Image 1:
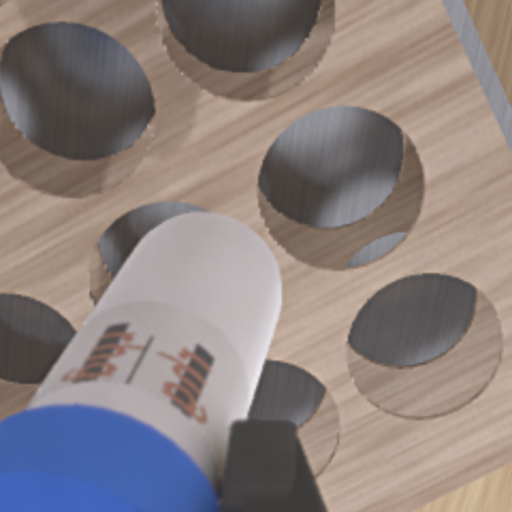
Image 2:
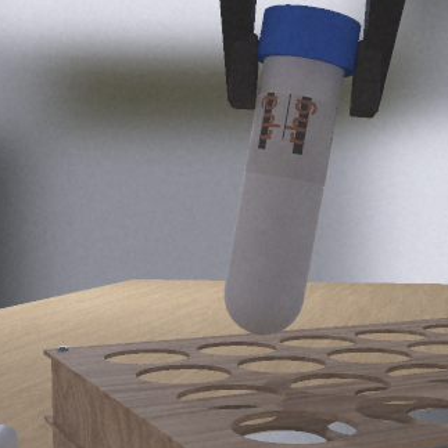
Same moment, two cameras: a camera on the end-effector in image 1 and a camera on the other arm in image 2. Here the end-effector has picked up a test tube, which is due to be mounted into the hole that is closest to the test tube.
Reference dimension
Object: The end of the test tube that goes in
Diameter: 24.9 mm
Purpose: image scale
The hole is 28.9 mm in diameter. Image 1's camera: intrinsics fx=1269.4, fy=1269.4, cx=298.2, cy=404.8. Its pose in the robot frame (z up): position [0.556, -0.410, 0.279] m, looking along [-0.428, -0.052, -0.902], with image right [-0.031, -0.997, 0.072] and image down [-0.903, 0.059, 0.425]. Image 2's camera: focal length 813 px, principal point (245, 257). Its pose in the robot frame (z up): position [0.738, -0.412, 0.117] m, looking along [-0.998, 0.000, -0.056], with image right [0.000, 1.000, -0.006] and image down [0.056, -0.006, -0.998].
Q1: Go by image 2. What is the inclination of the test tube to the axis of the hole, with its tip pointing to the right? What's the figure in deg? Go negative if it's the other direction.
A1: -10
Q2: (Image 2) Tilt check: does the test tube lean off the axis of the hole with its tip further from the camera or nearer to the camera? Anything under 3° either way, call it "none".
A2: none
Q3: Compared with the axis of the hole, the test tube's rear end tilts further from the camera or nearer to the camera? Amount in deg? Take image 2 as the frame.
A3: 1° further
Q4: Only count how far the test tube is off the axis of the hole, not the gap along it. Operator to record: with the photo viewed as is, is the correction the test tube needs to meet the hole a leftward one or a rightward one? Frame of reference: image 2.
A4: Rightward
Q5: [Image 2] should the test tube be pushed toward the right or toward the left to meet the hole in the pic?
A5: toward the right
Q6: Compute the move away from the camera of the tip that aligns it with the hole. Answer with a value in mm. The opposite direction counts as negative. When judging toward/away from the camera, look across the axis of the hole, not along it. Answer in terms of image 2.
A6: 6
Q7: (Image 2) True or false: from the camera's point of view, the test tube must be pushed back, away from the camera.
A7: True
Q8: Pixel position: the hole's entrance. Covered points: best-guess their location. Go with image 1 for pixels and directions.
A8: (171, 281)
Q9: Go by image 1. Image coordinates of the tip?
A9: (215, 266)
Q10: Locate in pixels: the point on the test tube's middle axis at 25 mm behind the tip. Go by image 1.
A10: (187, 322)
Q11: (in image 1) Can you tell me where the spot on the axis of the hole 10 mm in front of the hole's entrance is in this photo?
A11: (170, 301)
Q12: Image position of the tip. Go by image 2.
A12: (257, 333)
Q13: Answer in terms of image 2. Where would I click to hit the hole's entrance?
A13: (282, 363)
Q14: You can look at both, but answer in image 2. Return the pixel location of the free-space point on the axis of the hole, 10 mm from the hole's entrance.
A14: (281, 332)
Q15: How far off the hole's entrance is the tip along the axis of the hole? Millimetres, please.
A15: 11 mm
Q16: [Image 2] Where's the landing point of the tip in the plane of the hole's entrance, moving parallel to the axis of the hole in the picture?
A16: (257, 367)
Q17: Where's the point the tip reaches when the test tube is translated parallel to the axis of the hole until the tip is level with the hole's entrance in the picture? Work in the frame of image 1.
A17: (214, 245)
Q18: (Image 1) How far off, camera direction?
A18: 7 mm too close to the camera.
